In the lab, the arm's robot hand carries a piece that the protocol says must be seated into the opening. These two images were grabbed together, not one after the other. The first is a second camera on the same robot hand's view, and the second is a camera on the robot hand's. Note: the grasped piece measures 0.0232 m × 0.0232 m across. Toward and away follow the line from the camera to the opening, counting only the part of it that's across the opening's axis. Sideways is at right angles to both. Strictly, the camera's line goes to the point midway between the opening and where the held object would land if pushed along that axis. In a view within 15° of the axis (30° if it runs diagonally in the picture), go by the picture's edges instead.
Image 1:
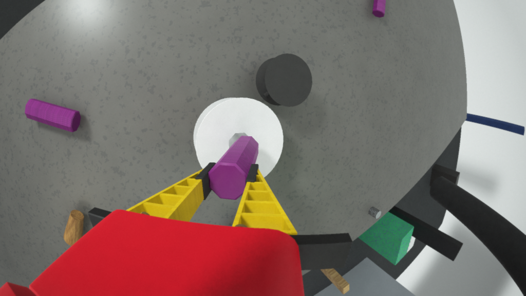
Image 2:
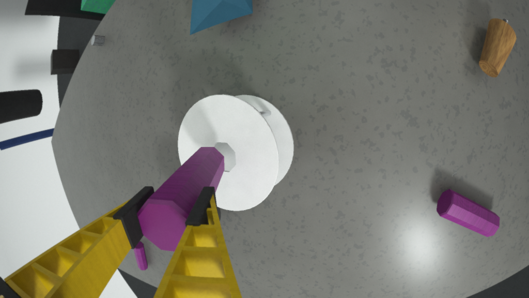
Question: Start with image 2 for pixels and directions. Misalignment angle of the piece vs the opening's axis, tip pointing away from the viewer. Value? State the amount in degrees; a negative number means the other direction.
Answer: 23.1
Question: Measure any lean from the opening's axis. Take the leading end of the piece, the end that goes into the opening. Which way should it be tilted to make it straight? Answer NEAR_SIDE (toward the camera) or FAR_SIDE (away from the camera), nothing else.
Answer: NEAR_SIDE
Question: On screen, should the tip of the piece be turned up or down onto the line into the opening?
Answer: down
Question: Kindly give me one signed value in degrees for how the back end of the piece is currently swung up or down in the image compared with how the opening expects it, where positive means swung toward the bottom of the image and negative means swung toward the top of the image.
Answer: +10.7°
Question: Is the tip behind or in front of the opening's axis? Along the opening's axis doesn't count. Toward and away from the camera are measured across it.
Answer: Behind
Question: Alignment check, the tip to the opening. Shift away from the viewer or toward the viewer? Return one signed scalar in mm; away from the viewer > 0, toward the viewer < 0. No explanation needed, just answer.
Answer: -1.8
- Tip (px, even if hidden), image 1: (246, 147)
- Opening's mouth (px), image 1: (240, 144)
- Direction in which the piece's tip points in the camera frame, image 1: [0.06, -0.24, 0.97]
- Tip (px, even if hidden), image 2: (208, 162)
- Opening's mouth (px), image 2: (222, 157)
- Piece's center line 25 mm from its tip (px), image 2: (200, 174)
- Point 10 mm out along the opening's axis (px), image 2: (215, 160)
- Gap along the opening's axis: 15.4 mm
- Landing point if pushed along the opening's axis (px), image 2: (220, 156)
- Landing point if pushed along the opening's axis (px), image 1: (242, 144)
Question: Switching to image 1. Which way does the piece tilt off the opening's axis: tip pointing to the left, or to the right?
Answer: Right
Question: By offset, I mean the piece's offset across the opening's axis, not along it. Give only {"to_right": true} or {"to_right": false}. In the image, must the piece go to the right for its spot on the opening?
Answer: {"to_right": false}
